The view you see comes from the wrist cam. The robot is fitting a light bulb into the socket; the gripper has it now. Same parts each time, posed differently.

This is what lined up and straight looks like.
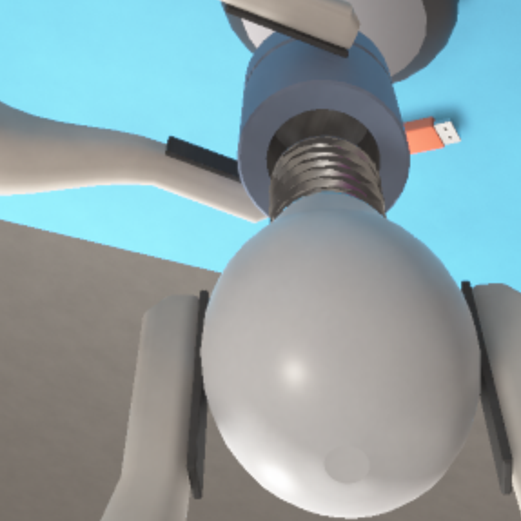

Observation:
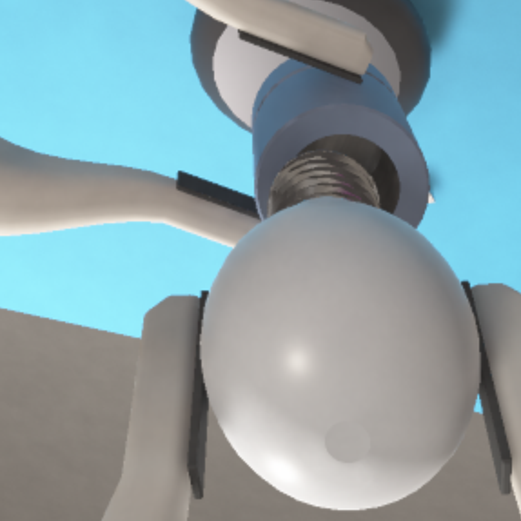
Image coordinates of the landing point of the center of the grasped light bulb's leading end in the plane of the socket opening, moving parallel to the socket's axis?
(320,189)
